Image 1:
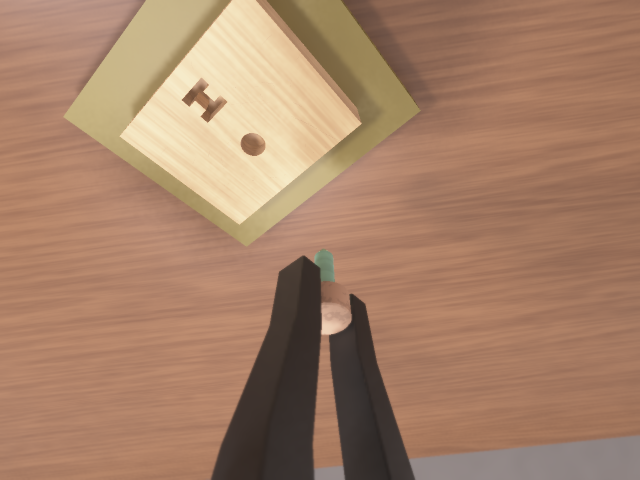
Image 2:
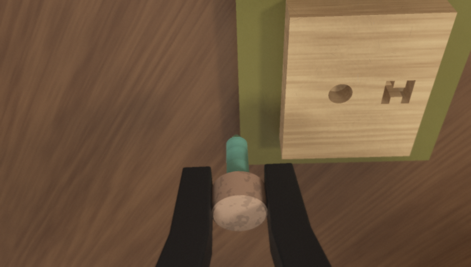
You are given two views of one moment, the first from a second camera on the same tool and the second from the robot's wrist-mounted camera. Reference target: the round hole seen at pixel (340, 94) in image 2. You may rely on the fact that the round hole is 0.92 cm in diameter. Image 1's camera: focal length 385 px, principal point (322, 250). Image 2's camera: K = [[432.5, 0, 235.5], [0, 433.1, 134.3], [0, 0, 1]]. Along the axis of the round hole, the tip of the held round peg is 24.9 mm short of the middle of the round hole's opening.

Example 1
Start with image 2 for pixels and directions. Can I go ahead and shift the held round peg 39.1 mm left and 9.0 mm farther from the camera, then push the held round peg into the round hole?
No. That move goes the wrong way. Move the held round peg 39.1 mm right and 9.0 mm farther from the camera. Then guide it straight in.
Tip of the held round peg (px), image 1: (323, 250)
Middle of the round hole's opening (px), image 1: (253, 144)
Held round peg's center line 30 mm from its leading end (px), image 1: (326, 311)
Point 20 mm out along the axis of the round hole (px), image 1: (248, 172)
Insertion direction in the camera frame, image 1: [-0.05, -0.67, 0.74]
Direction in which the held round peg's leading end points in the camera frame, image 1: [-0.03, -0.66, 0.75]
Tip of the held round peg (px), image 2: (236, 136)
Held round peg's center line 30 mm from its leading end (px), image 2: (239, 205)
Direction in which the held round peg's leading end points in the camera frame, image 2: [-0.03, -0.66, 0.75]
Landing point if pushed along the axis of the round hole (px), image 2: (236, 92)
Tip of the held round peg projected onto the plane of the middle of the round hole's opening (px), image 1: (320, 211)
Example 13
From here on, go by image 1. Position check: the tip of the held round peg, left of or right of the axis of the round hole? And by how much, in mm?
Right, 27.4 mm
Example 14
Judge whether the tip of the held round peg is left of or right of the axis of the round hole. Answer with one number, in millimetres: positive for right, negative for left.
27.4
